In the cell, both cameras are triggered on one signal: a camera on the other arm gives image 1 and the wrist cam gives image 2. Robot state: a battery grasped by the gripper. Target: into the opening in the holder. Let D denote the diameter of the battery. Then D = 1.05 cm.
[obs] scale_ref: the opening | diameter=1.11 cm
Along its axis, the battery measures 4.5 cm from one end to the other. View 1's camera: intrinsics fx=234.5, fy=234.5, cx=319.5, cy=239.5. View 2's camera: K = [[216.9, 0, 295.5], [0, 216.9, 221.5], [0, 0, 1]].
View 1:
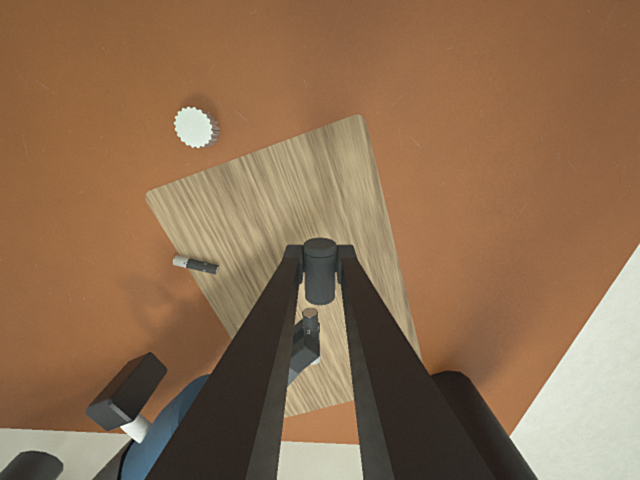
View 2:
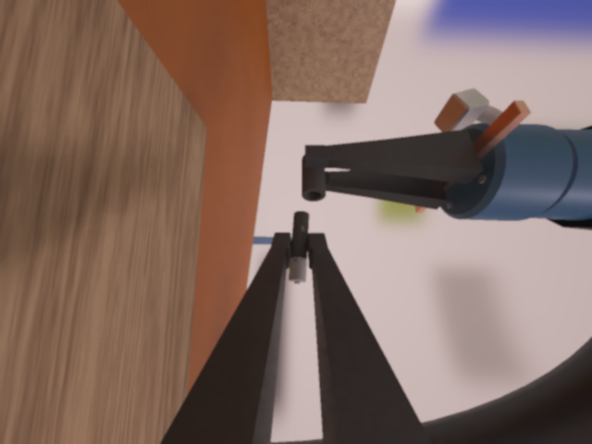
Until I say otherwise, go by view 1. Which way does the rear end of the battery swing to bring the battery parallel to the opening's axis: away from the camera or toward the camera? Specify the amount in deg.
Toward, 3°
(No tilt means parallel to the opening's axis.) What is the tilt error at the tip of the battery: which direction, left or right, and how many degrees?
Left, 3°
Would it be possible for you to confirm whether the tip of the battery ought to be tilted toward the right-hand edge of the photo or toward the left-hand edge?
It ought to be tilted toward the right-hand edge.
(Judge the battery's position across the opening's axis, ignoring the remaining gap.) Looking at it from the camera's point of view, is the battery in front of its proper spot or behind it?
behind
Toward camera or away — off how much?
9 mm away from the camera.
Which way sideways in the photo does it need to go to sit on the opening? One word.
right
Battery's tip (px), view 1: (309, 312)
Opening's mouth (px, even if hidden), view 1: (319, 296)
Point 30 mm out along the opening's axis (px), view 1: (319, 335)
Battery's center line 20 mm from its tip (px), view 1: (311, 334)
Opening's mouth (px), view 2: (313, 195)
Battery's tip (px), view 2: (301, 213)
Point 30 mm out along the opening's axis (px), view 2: (314, 233)
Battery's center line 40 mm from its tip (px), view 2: (297, 274)
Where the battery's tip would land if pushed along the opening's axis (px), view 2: (301, 190)
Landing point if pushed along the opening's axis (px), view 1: (309, 288)
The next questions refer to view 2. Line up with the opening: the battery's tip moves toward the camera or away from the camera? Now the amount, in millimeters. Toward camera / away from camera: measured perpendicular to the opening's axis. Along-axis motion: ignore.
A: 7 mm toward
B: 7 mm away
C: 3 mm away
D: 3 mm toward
B
